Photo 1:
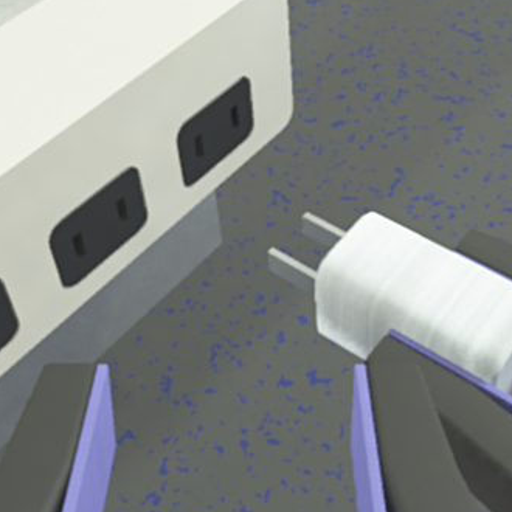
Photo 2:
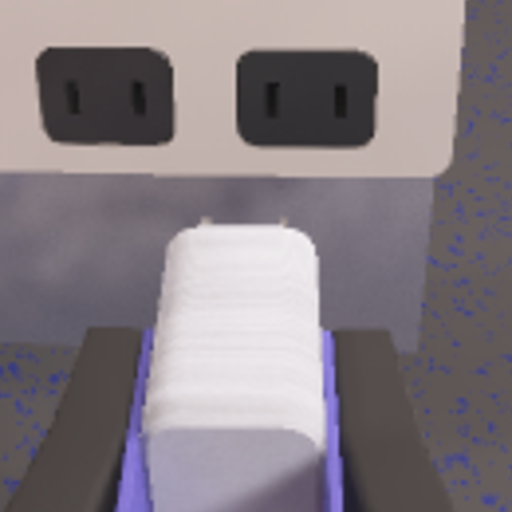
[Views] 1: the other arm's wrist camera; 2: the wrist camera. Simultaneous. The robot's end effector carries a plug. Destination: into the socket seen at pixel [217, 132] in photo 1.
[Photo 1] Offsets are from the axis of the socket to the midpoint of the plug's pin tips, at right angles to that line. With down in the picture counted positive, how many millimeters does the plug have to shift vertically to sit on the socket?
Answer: -13.9 mm
